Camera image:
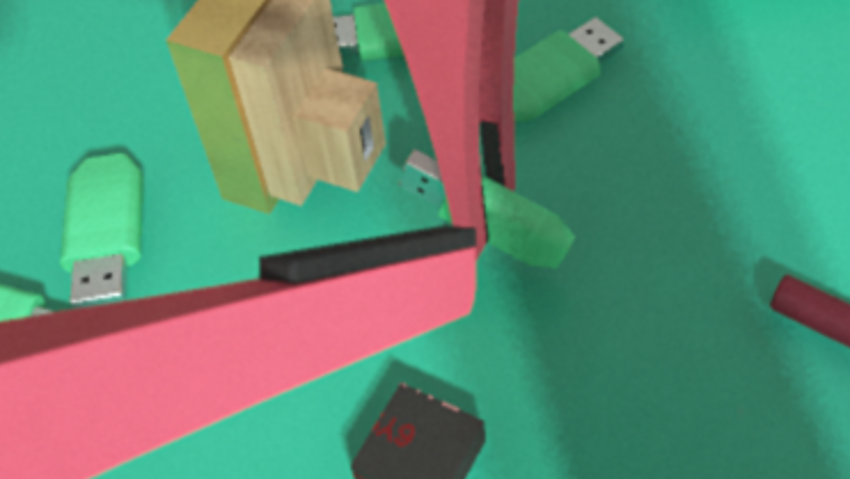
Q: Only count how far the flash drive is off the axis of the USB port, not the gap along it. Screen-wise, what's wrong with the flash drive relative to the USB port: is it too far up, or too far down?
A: It's too far down on the screen.
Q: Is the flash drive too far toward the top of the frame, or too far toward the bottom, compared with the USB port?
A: Too far toward the bottom
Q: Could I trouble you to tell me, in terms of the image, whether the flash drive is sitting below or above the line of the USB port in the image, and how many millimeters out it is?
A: Below, 4.1 mm
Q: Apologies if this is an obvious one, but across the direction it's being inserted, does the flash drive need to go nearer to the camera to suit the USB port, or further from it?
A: further
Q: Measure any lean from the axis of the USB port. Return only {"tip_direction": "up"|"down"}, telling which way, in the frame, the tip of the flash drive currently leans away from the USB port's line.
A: {"tip_direction": "up"}
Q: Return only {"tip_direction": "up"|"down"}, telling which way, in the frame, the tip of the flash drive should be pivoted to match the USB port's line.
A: {"tip_direction": "down"}
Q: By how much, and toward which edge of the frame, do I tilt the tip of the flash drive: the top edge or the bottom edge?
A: 11.0° toward the bottom edge
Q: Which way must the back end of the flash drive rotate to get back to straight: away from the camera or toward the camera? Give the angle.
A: Toward the camera, 12.2°
